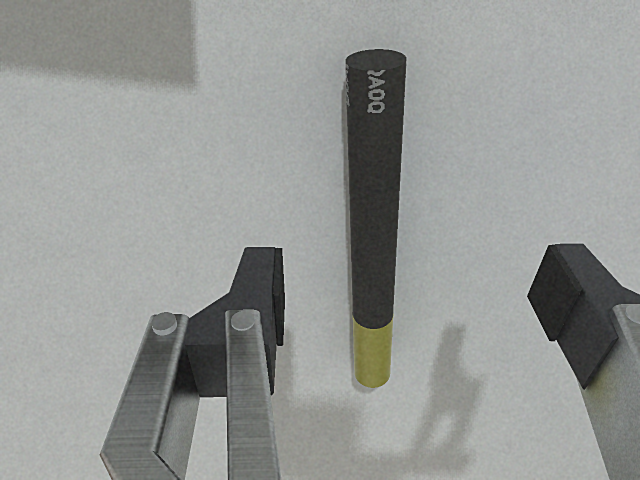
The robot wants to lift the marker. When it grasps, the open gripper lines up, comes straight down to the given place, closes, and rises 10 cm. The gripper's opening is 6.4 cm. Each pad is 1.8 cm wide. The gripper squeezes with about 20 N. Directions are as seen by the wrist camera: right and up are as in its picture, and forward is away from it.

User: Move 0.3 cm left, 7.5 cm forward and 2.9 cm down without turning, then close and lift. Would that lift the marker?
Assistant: Yes

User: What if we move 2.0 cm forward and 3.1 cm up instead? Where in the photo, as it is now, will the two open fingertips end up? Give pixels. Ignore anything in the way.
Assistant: [289, 162] and [505, 160]

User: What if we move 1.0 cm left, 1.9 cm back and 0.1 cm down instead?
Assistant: [231, 285] and [532, 281]
